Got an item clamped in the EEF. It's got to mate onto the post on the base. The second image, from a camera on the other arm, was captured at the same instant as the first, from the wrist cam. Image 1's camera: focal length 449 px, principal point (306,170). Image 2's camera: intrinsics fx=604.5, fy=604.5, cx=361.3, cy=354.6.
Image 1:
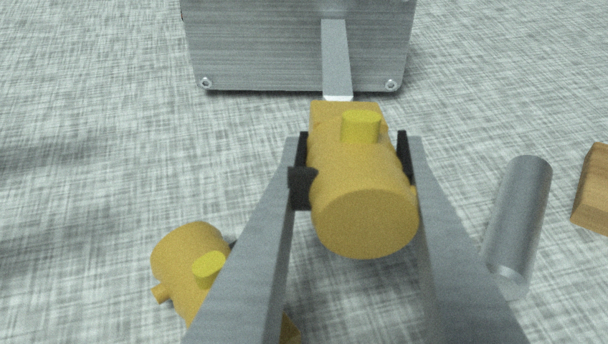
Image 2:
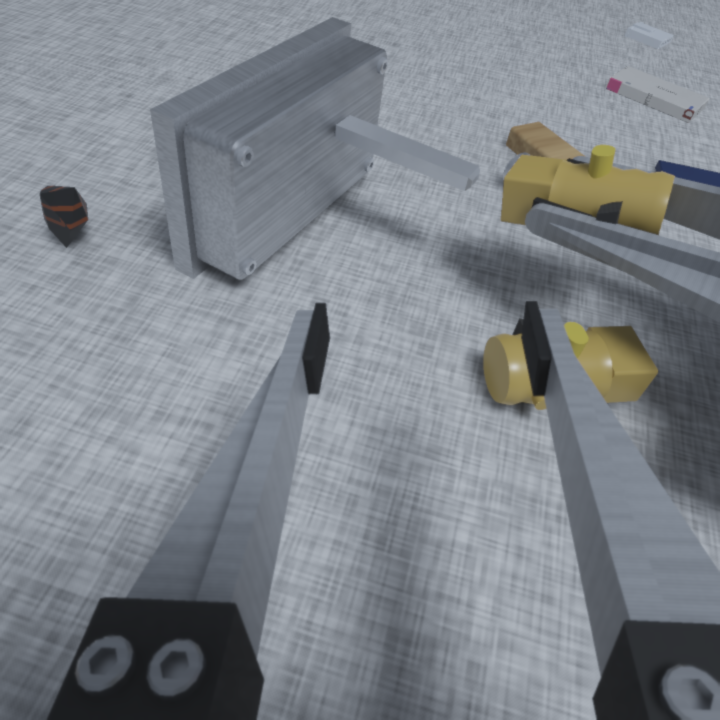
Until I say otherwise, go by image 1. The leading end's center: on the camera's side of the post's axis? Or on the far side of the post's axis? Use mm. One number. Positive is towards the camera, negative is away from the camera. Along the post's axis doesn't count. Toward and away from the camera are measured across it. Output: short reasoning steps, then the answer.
Image 1: leading end at (342,125), post at (338,104)
Image 2: leading end at (510,187), post at (475,179)
Let g be the gap along the axis, d the offset away from image 1's camera, and s the offset to the right in image 1
s ≈ 0.8 mm
In image 1 it looks 6.4 mm out along the axis: 0.6 g + 0.8 d = 6.4
In image 2 it looks 12.5 mm out along the axis: 0.98 g + 0.13 d + 0.17 s = 12.5
Solving: g = 12.8 mm, d = -1.6 mm
Final answer: 1.6
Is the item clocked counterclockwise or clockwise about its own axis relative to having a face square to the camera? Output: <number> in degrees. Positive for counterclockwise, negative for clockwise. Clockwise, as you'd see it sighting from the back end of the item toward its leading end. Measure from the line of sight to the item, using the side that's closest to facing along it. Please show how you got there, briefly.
Across its leading end, its midline runs from (308,124) to (375,126)
Square to the camera, that would run from (309,133) to (375,116)
So it's rolled about 18° clockwise
Final answer: -18
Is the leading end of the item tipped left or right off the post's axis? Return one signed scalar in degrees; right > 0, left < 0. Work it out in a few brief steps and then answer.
Leading end at (342,125)
30 mm back along its center line: (355,176)
If it were straight, that would be at (347,197)
The difference has a component of 8.9 px right
At about 3.82 px/mm, that's 8.9 / 3.82 = 2.3 mm
Its back end leans asin(2.3 / 30) = 4° that way, so its leading end points left
Final answer: -4
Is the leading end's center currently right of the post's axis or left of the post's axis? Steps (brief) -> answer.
Leading end at (342,125), post at (338,104)
Gap along the axis ≈ 12.9 mm
Pushed straight on, it lands at (340,100)
Its miss has a component of 2.5 px right
Scale that way ≈ 2.99 px/mm
Offset = 2.5 / 2.99 = 0.8 mm
Final answer: Right
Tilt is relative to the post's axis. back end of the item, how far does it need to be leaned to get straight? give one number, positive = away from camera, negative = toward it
+13°
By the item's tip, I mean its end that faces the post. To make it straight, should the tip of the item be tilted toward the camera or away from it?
The tip should be tilted 13° toward the camera.
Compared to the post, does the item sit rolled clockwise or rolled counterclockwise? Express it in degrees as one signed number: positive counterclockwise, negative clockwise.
-3
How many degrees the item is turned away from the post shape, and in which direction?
3° clockwise
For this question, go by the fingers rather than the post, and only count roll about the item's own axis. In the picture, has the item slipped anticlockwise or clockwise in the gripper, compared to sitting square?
clockwise
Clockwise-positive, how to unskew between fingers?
-6°
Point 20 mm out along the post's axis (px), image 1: (340,144)
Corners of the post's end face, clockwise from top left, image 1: (327,101), (349,101), (348,108), (327,108)
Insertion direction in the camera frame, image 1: [0.01, -0.71, 0.70]
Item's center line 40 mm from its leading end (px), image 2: (632,204)
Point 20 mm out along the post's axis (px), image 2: (527,200)
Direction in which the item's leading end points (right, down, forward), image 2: [-0.89, -0.24, 0.39]
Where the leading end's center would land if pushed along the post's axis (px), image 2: (477,174)
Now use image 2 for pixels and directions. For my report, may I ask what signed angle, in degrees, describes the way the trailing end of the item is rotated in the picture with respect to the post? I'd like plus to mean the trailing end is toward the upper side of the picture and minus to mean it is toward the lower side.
+13°
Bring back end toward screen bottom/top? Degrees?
Toward screen bottom, 13°
